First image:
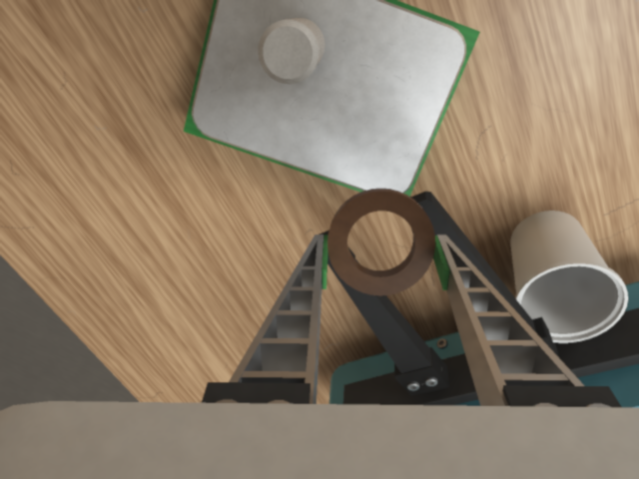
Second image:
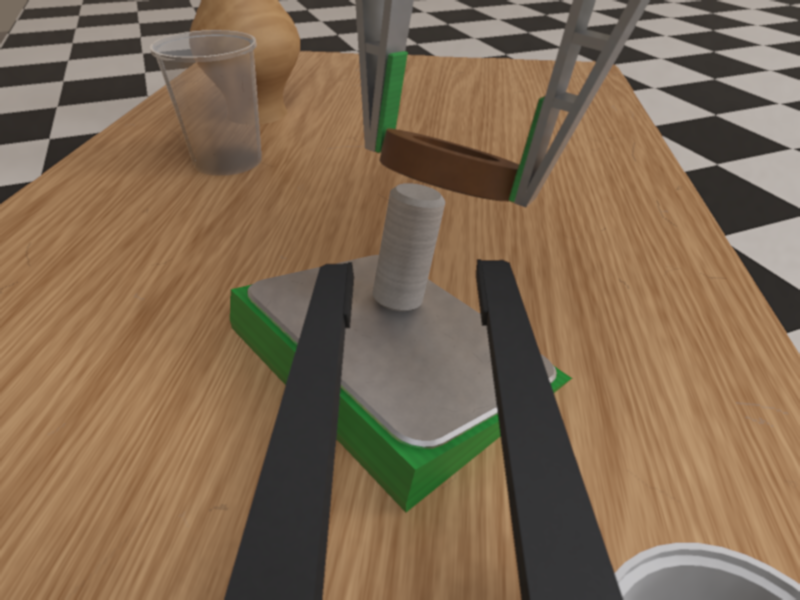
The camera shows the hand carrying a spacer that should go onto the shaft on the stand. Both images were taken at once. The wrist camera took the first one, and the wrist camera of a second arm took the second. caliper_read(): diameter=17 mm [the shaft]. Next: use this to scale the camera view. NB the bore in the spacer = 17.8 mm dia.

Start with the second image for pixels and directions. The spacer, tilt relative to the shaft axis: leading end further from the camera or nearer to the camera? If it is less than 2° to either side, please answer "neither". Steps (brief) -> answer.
If it were straight, the spacer would be seen about 73° from end-on
It's seen about 83° from end-on
Its tail end leans 83 - 73 = 10° further from the camera, so its leading end points nearer to the camera
Answer: Nearer
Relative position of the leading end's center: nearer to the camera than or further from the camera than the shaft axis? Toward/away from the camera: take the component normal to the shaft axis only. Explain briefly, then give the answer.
Leading end at (447, 179), shaft at (418, 191)
Gap along the axis ≈ 21.2 mm
Pushed straight on, it lands at (426, 273)
Its miss has a component of 76.1 px nearer to the camera
Scale that way ≈ 1.44 px/mm
Offset = 76.1 / 1.44 = 52.8 mm
Answer: Nearer
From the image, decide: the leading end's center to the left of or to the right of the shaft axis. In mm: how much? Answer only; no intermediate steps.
Right, 6.1 mm
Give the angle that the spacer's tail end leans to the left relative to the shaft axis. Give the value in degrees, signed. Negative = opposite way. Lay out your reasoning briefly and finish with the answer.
Leading end at (447, 179)
10 mm back along its center line: (462, 128)
If it were straight, that would be at (458, 129)
The difference has a component of 3.4 px to the right
At about 5.23 px/mm, that's 3.4 / 5.23 = 0.7 mm
Its tail end leans asin(0.7 / 10) = 4° that way, so its leading end points to the left
Answer: -4
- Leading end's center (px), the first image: (380, 239)
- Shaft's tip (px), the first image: (287, 53)
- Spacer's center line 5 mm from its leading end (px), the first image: (380, 243)
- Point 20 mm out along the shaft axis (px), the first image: (278, 59)
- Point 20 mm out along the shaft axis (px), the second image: (432, 124)
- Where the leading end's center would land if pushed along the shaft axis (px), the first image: (376, 212)
